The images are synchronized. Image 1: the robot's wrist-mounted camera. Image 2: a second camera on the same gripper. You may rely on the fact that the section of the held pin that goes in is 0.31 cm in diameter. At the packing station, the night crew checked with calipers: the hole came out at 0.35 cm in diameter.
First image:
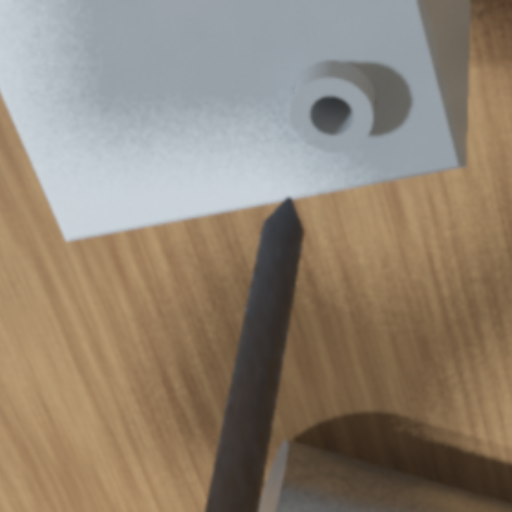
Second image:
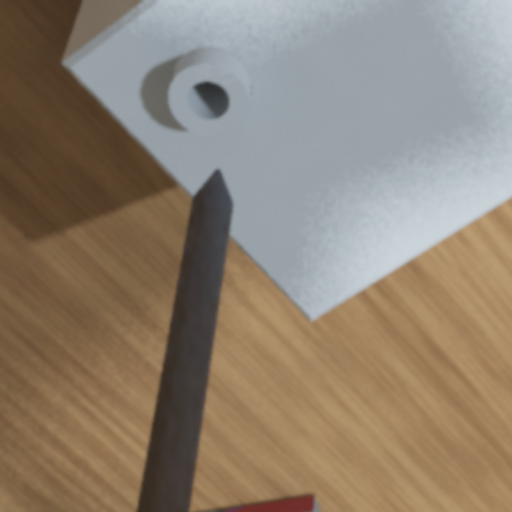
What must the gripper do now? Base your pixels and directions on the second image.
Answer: Shift the held pin 2 mm left and 1 mm away from the camera. Then slide it straight in.
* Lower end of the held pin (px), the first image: (289, 198)
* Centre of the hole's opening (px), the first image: (331, 115)
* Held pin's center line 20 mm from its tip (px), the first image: (260, 352)
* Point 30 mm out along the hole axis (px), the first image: (299, 330)
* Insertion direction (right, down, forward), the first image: [0.00, -0.65, 0.76]
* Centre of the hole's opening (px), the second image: (208, 100)
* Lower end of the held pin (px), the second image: (218, 171)
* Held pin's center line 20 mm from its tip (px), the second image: (192, 326)
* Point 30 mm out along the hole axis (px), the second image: (167, 310)
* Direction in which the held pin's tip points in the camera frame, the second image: [-0.01, -0.67, 0.74]
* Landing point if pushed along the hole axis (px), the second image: (232, 90)
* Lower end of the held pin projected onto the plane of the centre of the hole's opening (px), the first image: (303, 115)
